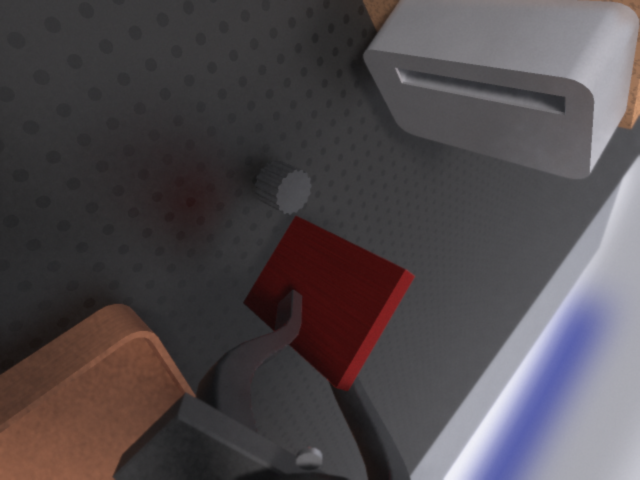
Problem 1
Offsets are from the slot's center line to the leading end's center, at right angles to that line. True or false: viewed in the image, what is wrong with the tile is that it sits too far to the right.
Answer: False
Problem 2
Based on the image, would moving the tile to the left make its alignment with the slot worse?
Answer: Yes
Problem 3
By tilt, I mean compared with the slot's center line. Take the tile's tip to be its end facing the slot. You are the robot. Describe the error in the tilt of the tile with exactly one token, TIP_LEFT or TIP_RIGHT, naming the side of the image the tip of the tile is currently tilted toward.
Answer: TIP_LEFT
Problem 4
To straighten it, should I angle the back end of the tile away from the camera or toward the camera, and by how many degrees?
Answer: Toward the camera, 4 degrees
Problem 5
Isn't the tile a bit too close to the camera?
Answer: No
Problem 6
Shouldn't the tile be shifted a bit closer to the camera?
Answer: Yes
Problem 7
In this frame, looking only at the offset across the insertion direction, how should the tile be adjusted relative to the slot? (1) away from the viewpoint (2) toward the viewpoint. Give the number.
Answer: 2
